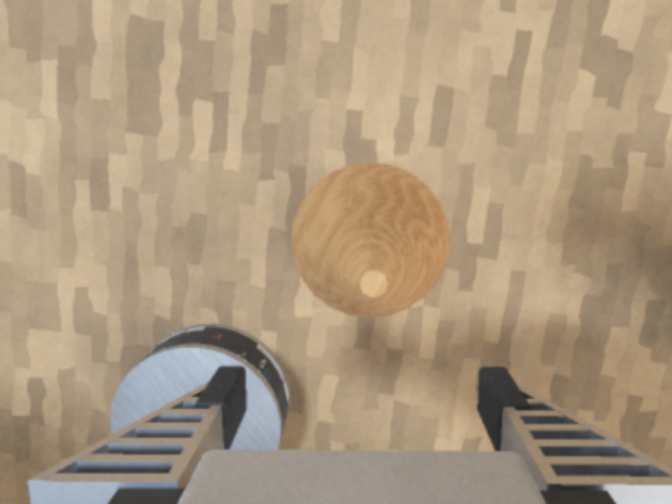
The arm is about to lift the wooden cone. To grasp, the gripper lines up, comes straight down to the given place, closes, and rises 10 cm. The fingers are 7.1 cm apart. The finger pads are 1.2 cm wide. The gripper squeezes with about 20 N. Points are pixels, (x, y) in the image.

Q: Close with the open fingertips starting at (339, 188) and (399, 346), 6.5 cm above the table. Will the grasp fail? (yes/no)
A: no
